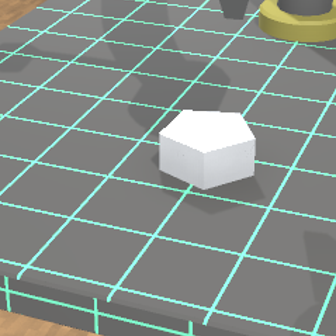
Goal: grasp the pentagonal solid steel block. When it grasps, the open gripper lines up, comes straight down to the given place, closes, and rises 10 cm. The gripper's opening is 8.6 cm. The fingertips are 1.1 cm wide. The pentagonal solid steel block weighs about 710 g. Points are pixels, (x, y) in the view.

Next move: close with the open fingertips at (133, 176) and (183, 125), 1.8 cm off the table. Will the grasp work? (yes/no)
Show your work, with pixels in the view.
Way in: a finger hits the pentagonal solid steel block at (182, 111).
Answer: no
